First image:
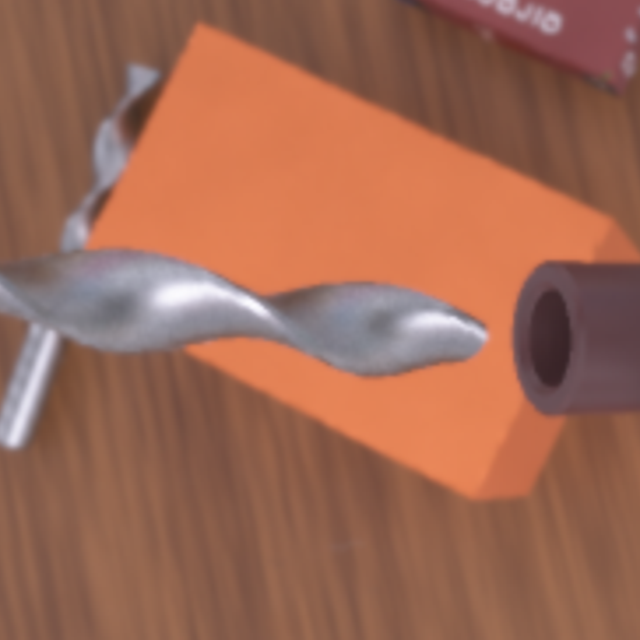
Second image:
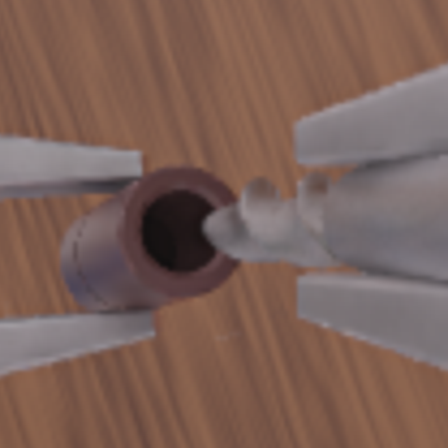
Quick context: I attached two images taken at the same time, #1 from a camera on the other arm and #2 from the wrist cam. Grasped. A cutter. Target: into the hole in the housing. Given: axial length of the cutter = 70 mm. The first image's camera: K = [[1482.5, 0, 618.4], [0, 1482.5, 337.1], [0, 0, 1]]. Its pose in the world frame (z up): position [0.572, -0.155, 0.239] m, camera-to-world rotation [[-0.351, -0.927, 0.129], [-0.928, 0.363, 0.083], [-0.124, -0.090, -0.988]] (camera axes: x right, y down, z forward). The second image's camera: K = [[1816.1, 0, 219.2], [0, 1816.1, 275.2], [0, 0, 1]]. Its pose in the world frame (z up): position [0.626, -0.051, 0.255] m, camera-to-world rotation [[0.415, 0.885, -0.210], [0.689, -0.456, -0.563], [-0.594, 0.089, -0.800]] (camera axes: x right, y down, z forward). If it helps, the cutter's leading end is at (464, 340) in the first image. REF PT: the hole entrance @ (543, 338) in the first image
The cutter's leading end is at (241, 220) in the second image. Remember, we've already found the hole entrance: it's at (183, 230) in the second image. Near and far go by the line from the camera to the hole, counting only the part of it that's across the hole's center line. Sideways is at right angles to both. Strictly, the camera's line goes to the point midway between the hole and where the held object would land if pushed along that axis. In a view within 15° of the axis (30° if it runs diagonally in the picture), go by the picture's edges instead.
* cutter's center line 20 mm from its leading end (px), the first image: (205, 310)
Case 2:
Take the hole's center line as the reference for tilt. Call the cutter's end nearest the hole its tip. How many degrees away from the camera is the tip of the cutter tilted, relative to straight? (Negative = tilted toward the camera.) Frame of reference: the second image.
6°
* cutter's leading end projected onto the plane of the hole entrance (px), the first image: (520, 340)
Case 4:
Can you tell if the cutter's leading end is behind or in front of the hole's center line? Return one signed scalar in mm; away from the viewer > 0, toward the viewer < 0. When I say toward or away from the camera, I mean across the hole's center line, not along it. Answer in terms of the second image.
+3.7
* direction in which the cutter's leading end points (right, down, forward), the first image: [0.82, 0.10, 0.56]
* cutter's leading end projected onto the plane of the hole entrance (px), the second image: (226, 226)
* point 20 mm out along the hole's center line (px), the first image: (282, 340)
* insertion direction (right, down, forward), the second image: [-0.27, 0.09, 0.96]
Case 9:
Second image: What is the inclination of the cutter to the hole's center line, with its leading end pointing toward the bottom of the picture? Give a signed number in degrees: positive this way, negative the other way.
-5
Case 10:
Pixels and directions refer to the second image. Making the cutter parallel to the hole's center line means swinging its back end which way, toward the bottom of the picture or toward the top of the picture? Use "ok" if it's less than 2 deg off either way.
up
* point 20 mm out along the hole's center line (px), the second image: (248, 201)
